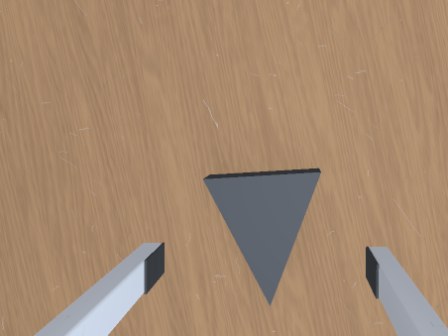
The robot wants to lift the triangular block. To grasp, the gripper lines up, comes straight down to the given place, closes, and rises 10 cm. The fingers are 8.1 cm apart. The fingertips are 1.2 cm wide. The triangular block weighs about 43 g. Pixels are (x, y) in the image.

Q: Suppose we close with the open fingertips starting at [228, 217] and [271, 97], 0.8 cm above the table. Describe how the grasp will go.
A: A finger hits the triangular block on the way in.
